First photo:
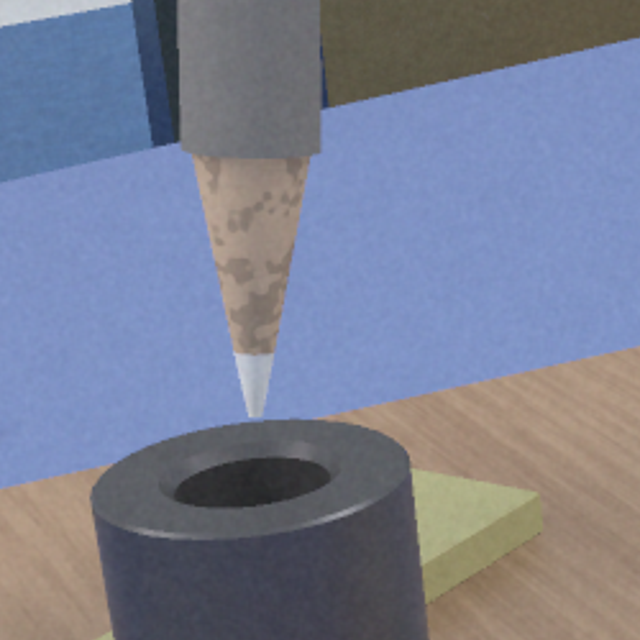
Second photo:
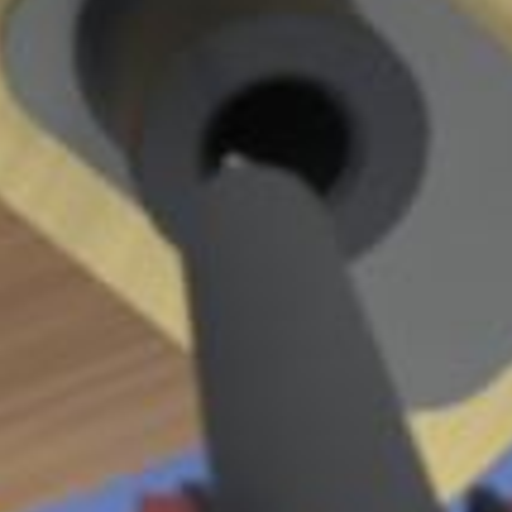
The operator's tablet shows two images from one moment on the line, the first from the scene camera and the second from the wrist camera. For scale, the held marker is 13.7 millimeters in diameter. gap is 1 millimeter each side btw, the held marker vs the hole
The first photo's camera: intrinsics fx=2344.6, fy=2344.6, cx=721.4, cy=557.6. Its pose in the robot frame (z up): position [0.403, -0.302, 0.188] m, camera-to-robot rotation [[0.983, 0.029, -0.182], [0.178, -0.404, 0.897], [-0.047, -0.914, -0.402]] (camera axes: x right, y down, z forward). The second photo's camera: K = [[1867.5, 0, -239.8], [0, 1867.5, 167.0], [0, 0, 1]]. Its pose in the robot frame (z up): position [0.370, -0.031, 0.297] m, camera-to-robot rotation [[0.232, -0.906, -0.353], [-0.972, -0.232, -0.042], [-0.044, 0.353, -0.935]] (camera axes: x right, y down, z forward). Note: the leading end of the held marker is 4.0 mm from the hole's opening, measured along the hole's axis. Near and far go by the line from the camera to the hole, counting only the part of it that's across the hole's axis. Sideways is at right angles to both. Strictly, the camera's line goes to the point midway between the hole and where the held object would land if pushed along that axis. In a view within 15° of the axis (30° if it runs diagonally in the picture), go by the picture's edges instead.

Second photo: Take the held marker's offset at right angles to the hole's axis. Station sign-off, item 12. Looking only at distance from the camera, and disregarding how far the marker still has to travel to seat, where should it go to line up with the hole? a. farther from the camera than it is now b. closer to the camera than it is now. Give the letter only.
a
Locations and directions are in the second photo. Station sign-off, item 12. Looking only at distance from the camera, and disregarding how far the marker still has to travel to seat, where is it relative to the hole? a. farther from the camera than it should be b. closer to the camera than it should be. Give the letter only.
b
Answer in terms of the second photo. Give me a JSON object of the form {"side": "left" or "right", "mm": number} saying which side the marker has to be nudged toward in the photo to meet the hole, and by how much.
{"side": "right", "mm": 4.9}
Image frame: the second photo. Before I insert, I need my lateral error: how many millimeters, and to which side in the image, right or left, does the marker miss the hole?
4.9 mm, left
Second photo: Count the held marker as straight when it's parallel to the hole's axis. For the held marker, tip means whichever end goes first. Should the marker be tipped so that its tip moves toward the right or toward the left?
Its tip should move toward the left.
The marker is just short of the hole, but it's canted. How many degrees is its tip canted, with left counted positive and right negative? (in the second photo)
-3.4°
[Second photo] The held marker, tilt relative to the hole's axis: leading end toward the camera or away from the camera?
away
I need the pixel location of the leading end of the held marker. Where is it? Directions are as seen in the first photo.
(255, 416)
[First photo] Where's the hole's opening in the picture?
(251, 473)
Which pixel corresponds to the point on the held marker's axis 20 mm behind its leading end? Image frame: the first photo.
(252, 221)
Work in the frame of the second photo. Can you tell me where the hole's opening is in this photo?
(280, 151)
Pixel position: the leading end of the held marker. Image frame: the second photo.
(233, 162)
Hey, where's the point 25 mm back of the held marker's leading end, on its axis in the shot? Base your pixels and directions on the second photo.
(251, 229)
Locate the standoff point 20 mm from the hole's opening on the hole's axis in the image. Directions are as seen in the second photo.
(324, 221)
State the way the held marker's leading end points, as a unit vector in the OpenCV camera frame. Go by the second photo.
[0.17, -0.26, 0.95]
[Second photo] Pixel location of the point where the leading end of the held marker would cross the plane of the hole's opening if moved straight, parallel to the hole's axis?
(226, 149)
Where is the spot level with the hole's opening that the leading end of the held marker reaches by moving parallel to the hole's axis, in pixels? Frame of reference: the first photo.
(260, 452)
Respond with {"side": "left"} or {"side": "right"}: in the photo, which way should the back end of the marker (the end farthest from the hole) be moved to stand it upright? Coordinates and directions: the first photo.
{"side": "left"}
